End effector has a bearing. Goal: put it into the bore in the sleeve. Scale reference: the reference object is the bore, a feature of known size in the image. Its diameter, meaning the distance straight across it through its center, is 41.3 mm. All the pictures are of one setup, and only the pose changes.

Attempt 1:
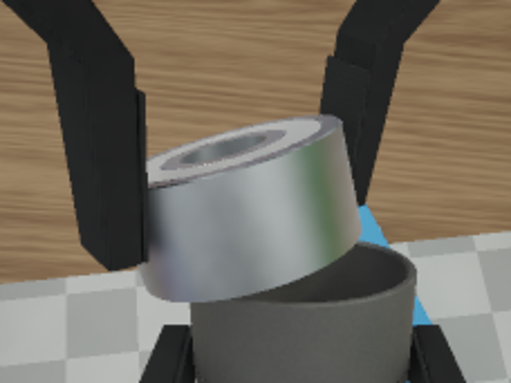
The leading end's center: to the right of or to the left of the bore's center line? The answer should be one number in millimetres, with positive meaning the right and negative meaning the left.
-9.4
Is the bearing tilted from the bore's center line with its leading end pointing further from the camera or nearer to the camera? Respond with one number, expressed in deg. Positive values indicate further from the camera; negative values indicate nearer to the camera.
+2
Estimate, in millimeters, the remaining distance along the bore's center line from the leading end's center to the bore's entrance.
5.0 mm

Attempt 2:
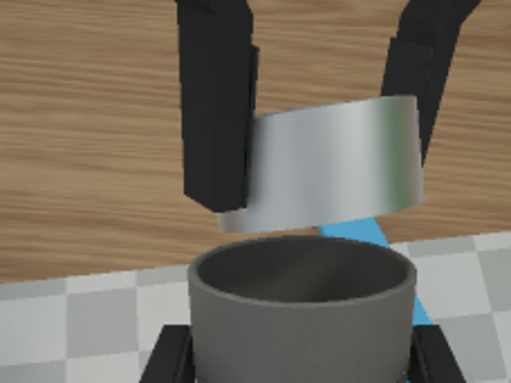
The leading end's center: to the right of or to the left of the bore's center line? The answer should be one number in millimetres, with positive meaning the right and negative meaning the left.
+3.5
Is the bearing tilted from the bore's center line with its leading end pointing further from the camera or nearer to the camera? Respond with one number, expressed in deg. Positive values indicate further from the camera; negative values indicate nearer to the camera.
-8
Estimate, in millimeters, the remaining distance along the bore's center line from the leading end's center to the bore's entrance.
8.8 mm

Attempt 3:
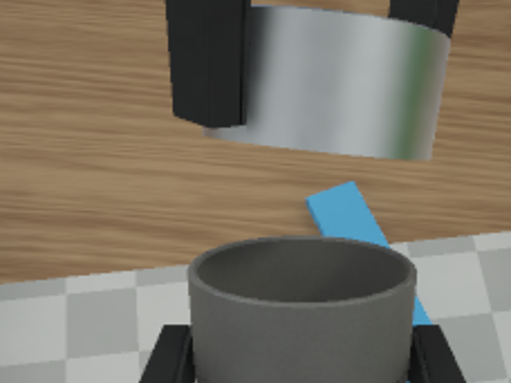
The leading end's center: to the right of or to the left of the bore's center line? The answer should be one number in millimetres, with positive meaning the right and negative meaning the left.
+2.4
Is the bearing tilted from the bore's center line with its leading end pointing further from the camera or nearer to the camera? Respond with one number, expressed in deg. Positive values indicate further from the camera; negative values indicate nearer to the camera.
-6
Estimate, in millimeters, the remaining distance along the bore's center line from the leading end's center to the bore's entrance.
22.5 mm

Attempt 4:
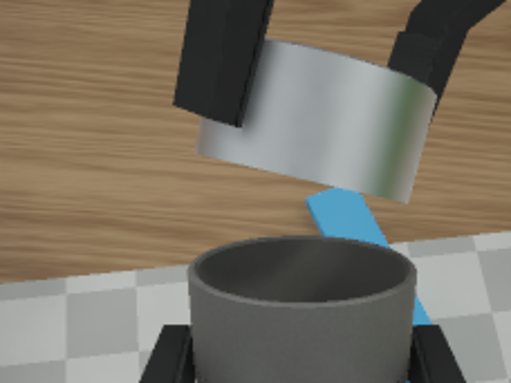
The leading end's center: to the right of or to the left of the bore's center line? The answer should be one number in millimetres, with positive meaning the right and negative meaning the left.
-0.1
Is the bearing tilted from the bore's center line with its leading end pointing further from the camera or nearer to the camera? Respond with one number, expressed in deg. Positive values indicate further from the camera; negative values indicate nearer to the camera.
-10
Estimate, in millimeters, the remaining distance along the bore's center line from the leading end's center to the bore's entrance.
16.5 mm

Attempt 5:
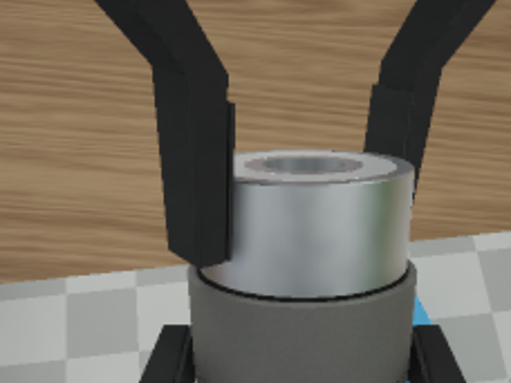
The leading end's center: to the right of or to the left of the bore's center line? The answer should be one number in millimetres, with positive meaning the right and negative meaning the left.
+0.2
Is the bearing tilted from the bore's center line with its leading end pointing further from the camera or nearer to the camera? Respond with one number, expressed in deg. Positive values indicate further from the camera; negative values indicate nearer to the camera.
0
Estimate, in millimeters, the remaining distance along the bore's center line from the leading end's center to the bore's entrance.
0.6 mm

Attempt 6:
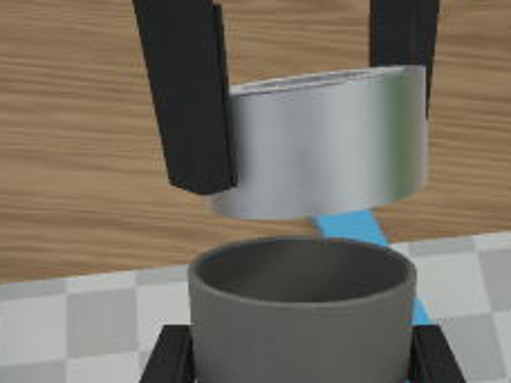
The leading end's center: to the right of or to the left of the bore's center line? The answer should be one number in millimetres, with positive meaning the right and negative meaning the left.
+2.4
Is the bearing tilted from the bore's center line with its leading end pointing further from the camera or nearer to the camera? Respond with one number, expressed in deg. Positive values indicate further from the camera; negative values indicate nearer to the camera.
+1
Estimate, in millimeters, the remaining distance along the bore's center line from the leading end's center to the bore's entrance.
14.8 mm

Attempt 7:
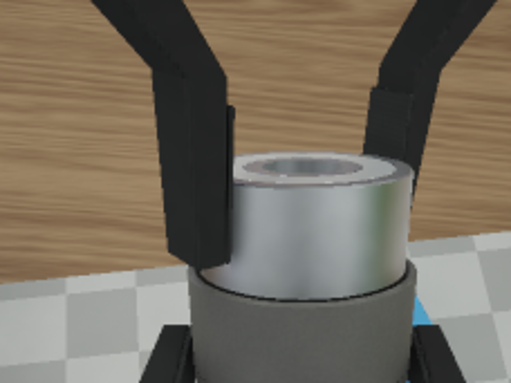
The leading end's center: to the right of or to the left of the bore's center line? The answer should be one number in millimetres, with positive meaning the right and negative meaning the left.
0.0
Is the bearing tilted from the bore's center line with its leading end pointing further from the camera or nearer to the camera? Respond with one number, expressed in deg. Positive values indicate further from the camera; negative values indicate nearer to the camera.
0
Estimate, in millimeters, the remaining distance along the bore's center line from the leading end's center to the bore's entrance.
0.2 mm

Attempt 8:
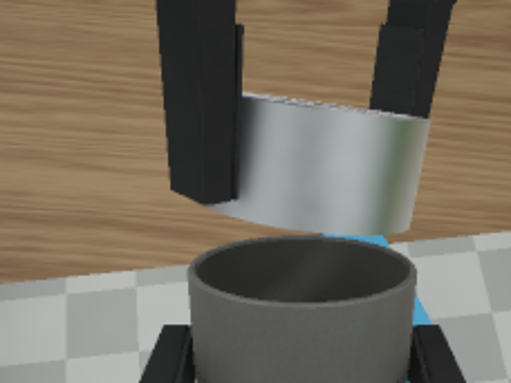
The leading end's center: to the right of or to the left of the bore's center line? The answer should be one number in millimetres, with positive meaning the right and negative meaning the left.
+0.3
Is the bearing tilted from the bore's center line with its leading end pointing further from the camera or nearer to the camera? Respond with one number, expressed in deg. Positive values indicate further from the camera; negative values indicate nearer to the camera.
-3
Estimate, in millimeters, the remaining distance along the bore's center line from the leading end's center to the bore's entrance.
10.9 mm
